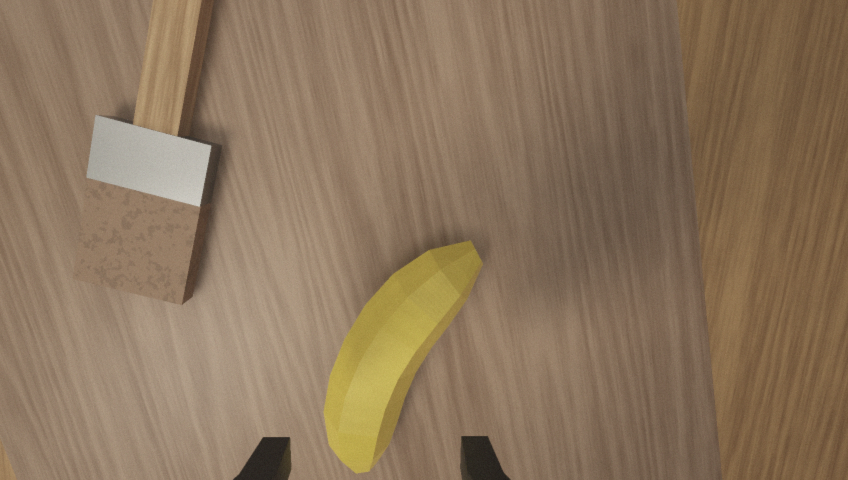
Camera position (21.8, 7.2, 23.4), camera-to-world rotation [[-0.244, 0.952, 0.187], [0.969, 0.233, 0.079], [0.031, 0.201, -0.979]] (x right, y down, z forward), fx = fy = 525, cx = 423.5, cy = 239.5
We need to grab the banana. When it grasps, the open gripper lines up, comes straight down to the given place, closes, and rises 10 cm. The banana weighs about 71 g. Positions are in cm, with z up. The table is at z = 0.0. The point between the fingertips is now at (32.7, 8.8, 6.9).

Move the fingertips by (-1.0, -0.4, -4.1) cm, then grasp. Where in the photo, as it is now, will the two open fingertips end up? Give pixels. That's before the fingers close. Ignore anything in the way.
(307, 371) and (447, 371)

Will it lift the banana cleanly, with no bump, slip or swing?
No.
